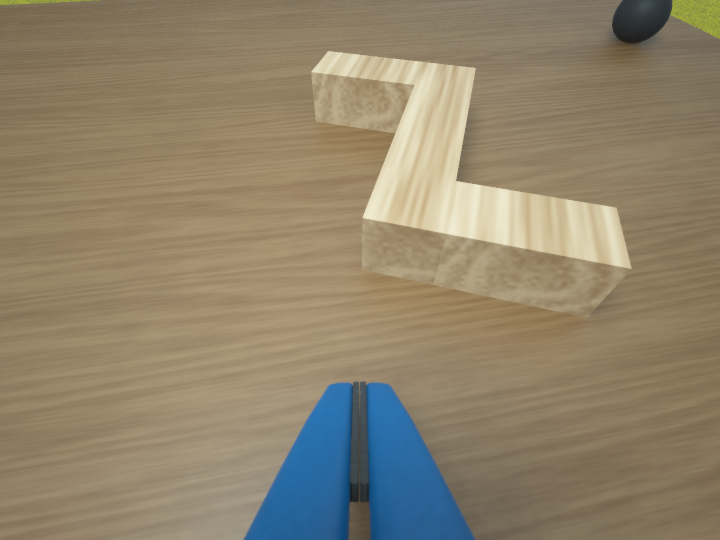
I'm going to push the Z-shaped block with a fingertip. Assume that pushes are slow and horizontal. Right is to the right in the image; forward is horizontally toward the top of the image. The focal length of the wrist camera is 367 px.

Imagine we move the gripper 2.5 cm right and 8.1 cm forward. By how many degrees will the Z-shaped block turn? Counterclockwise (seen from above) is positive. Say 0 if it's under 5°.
0

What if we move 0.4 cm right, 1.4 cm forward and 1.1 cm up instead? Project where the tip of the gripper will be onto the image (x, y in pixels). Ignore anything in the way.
(373, 320)

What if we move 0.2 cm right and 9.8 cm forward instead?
(364, 168)
